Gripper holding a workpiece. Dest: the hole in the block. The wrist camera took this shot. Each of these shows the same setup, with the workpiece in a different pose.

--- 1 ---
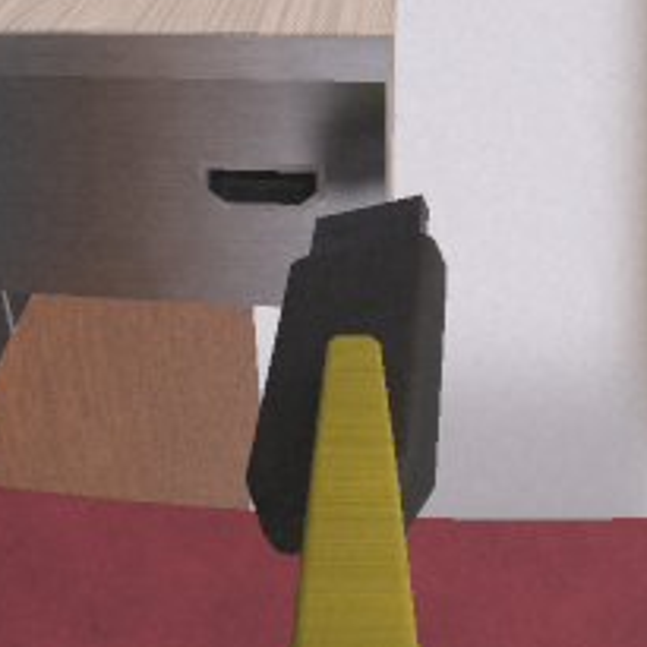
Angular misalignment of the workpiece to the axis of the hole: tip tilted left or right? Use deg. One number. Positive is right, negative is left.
1
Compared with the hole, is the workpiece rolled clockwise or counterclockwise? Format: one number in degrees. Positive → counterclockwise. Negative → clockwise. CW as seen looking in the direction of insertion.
20
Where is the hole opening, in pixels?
[261, 187]
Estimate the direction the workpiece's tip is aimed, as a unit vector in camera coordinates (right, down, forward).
[0.11, -0.54, 0.83]

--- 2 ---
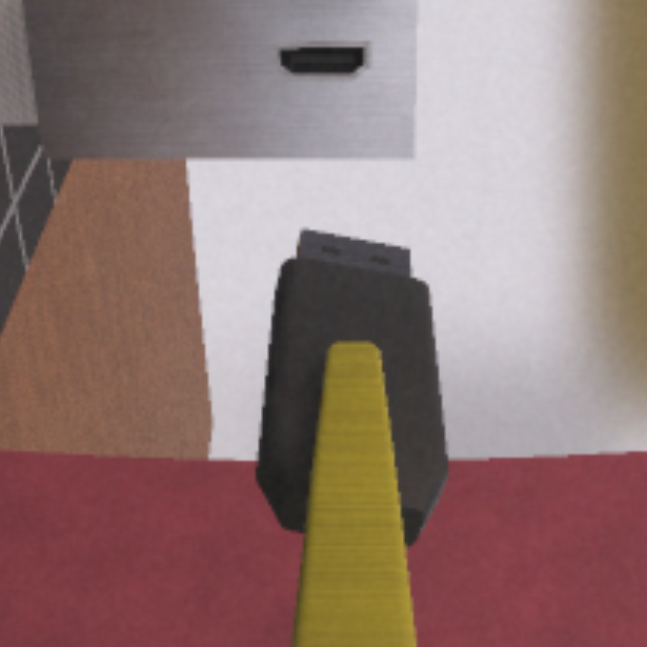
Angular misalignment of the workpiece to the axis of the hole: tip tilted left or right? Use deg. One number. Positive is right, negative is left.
0
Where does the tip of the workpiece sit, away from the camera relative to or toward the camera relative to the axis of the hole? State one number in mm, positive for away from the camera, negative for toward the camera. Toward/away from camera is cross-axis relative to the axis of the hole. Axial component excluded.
2.8
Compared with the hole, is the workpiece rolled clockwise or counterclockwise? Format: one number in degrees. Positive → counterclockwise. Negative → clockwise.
-13
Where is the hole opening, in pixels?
[322, 61]
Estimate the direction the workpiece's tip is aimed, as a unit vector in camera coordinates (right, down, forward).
[0.01, -0.40, 0.91]

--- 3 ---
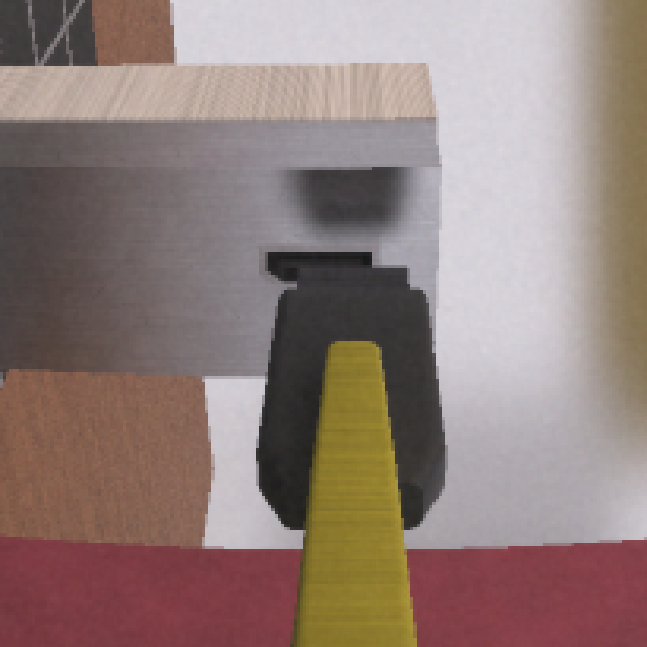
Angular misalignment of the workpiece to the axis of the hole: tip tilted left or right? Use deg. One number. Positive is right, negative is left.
0
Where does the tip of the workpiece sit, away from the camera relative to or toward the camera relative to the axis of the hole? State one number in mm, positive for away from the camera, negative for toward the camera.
-2.9
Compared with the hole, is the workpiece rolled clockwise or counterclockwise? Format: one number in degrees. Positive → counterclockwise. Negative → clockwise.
0
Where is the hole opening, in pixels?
[319, 267]
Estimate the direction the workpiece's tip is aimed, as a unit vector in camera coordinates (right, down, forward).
[0.02, -0.28, 0.96]

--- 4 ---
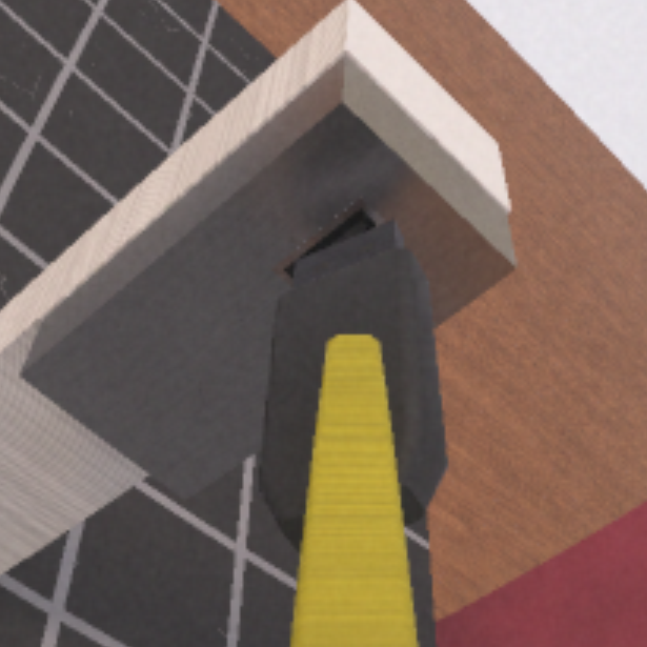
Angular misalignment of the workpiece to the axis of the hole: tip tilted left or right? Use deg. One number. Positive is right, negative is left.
-1
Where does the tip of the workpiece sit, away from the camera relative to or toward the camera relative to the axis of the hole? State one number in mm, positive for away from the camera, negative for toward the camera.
-3.7
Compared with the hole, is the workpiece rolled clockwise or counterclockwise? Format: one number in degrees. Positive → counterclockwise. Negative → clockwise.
-17
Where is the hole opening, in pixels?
[333, 251]
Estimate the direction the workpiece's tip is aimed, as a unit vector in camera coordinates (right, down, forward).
[0.01, -0.40, 0.91]

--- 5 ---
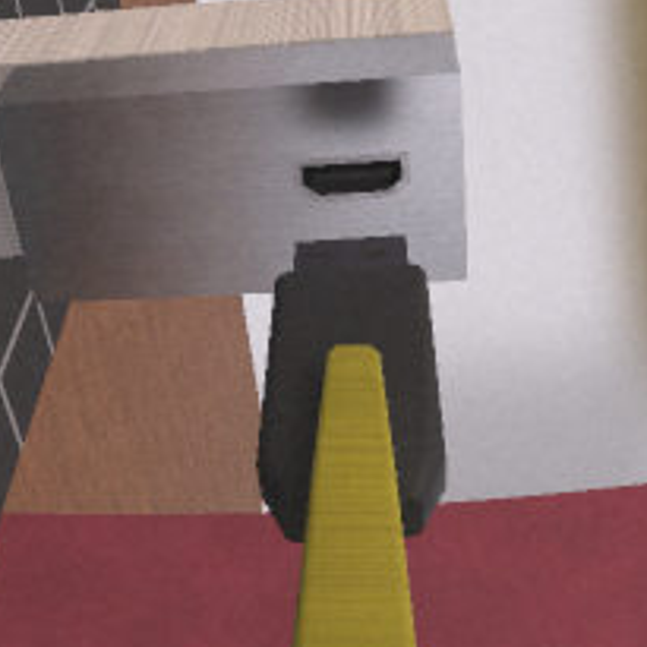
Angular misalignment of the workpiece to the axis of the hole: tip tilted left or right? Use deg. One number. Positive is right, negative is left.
0
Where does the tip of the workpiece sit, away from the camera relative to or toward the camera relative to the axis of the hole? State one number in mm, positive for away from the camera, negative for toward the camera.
0.0
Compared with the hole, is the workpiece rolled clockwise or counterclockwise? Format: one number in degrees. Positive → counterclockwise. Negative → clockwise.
0
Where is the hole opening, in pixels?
[352, 178]
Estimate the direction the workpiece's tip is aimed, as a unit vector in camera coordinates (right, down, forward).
[0.01, -0.40, 0.91]

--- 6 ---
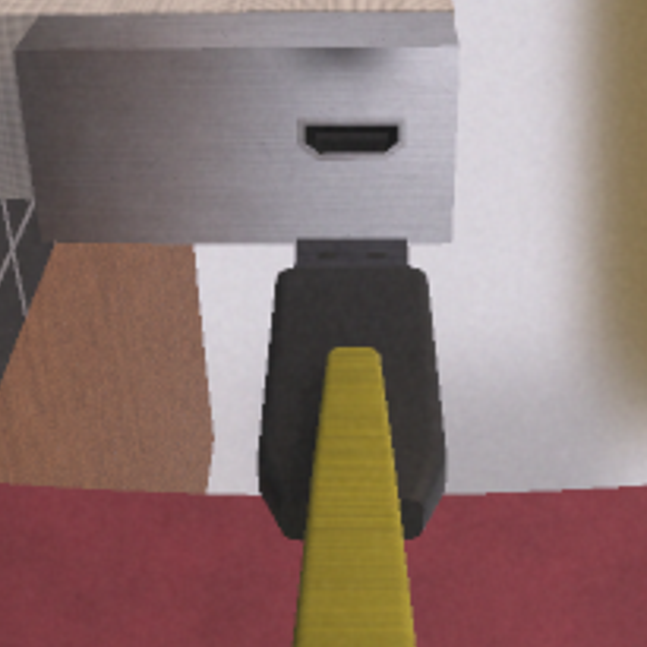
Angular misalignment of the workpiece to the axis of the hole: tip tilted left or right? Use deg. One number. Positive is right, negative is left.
0
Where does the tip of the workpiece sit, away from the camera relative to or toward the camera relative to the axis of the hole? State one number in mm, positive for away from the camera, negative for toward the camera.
0.0
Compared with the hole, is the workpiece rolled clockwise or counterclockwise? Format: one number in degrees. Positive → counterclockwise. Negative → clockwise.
0
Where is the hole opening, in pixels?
[351, 139]
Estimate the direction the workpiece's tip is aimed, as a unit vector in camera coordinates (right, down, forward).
[0.01, -0.40, 0.91]

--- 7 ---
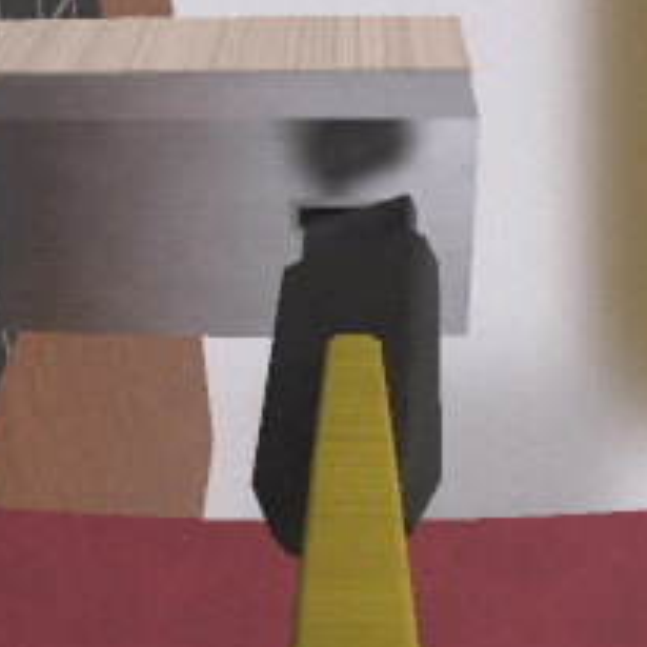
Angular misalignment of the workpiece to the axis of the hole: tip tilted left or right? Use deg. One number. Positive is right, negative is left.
3
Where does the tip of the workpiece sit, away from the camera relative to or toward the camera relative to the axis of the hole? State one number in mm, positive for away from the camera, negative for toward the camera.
-4.3
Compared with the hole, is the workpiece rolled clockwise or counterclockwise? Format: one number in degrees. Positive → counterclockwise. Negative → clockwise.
23
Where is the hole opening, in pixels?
[352, 222]
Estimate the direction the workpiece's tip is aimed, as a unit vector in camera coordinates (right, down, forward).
[0.06, -0.53, 0.84]

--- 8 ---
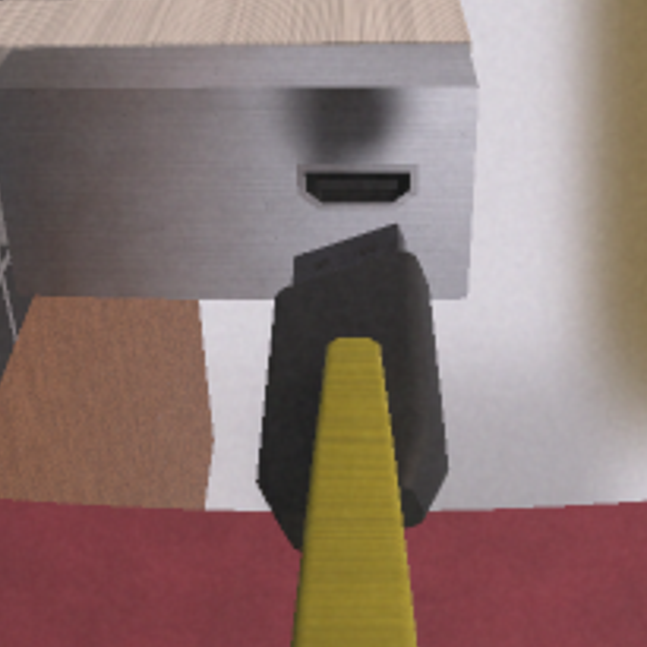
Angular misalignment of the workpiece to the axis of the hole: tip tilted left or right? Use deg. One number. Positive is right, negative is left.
0
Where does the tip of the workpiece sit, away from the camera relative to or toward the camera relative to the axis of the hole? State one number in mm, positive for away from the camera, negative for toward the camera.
1.4
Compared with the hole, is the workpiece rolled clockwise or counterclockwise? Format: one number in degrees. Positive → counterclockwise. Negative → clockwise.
21
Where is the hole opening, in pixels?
[357, 187]
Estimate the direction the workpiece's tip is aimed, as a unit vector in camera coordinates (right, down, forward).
[0.01, -0.40, 0.91]
